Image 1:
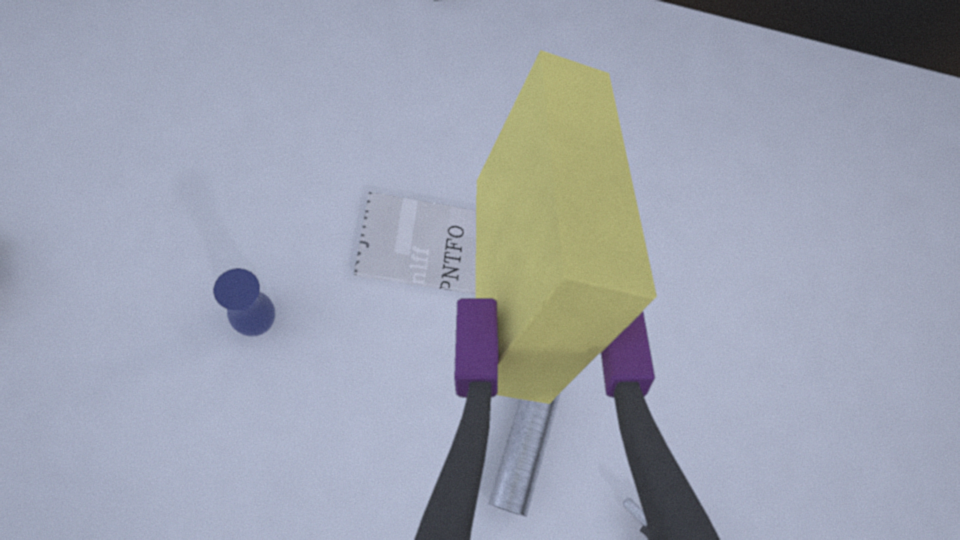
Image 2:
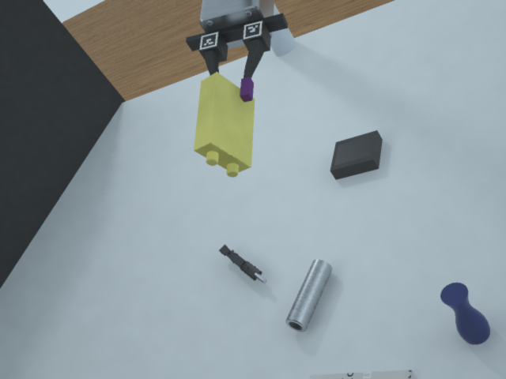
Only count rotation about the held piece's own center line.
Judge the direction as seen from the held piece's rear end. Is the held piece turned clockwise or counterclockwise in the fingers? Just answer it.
clockwise
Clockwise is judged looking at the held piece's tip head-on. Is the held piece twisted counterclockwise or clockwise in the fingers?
counterclockwise
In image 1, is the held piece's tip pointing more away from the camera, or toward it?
away
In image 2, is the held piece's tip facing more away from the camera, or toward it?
toward
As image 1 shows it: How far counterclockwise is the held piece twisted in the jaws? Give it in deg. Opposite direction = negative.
-20.4
